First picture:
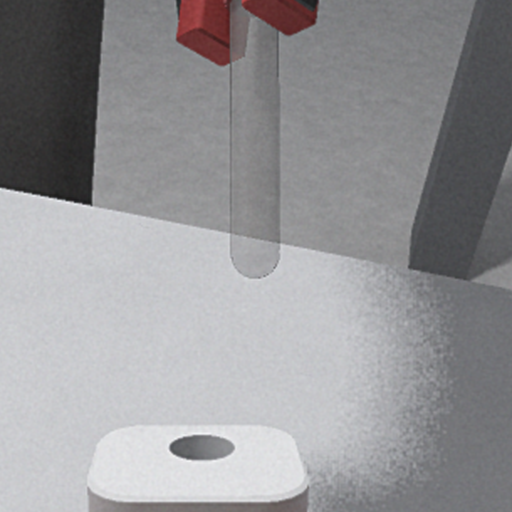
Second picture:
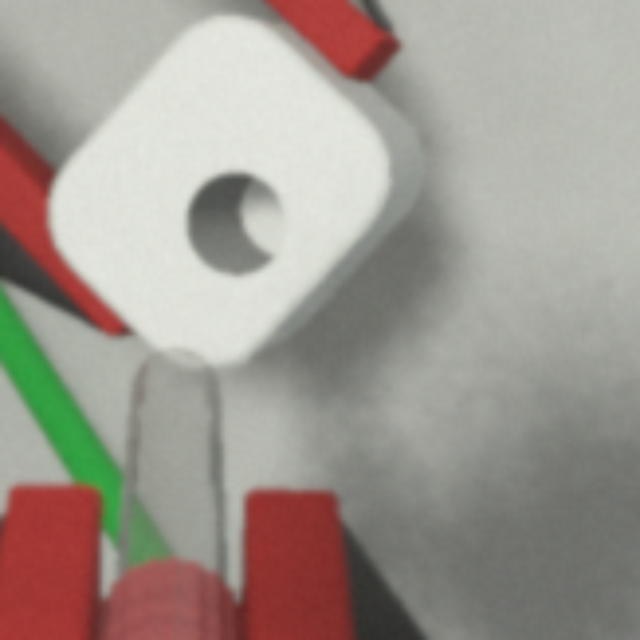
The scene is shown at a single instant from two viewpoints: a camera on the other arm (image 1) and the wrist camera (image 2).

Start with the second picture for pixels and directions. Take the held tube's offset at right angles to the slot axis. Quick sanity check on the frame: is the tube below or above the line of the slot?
Below
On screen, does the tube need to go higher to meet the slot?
Yes
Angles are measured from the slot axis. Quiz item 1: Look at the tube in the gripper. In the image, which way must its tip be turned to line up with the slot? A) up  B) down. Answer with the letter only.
B
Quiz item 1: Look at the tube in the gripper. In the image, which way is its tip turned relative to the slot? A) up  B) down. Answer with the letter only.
A
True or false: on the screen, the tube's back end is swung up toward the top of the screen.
False
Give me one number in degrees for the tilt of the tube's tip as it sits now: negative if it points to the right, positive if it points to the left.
+14.0°
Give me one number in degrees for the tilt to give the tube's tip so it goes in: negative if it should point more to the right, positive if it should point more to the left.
-14.0°
